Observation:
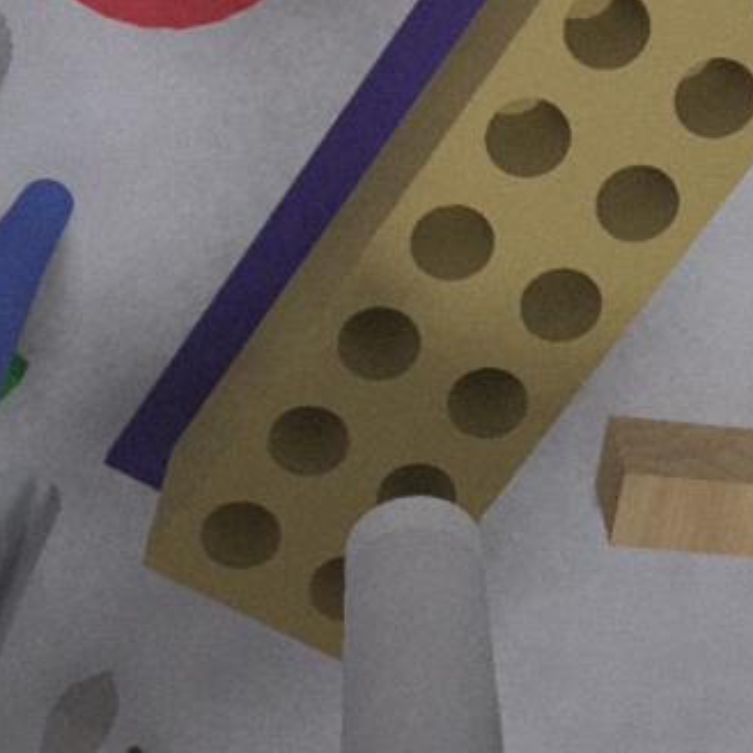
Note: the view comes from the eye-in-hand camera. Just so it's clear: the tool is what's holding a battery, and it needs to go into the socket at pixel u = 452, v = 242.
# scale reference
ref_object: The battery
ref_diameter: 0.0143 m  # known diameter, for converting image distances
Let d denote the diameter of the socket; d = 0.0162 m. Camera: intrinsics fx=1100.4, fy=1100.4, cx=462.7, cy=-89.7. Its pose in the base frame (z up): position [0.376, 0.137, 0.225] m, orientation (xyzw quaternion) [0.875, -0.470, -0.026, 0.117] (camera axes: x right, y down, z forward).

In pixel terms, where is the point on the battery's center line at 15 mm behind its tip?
(419, 685)
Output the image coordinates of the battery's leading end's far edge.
(417, 595)
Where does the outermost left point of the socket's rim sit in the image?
(409, 246)
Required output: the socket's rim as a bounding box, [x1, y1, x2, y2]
[409, 204, 494, 281]
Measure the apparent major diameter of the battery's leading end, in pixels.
135 px
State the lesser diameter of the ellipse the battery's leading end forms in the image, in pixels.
102 px
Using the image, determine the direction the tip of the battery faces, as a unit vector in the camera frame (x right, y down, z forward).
[-0.08, -0.32, 0.94]
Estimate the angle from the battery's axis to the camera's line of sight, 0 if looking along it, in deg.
48.7°
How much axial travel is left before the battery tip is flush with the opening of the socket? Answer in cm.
8.99 cm
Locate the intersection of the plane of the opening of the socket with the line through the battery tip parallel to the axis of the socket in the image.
(403, 162)
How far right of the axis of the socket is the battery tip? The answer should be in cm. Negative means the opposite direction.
-0.81
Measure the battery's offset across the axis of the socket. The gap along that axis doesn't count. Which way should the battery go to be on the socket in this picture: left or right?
right
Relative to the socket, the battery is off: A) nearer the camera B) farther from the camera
A
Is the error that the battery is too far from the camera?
No
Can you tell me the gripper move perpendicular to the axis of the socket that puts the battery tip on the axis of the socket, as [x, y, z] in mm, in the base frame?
[-8.8, -16.8, 0.0]
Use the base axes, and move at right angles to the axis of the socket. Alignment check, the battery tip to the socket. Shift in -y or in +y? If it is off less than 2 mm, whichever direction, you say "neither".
-y
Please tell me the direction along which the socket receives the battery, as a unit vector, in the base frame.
[0.00, 0.00, -1.00]
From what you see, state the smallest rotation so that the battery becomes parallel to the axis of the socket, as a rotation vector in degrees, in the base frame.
[-4, 4, 0]
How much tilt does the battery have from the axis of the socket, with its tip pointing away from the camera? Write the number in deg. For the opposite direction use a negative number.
-5.5
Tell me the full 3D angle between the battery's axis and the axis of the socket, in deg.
5.5°
